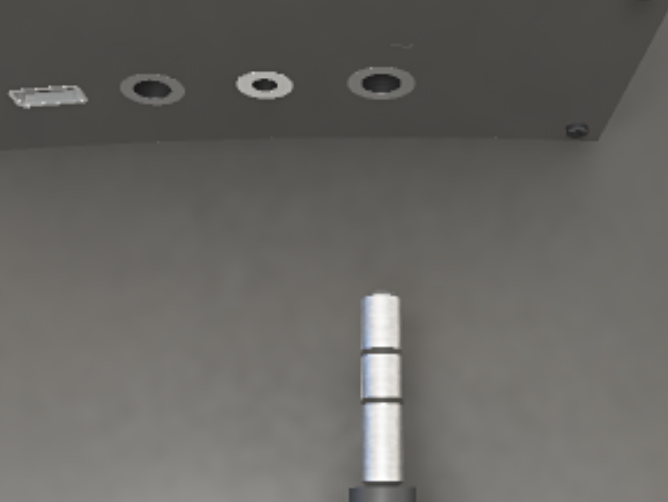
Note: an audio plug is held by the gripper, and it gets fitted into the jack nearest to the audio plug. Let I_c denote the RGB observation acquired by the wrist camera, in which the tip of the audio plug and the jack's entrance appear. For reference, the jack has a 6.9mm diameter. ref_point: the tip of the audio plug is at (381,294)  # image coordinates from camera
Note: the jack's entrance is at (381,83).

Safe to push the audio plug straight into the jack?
Yes. It's lined up and straight, so slide it straight in.
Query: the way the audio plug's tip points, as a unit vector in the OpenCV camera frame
[-0.01, -0.98, 0.21]
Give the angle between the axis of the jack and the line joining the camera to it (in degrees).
61°
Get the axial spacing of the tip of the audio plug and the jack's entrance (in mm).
37.5 mm
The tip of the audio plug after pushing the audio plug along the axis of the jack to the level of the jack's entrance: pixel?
(381,82)
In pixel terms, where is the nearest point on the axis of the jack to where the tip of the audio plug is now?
(381,294)
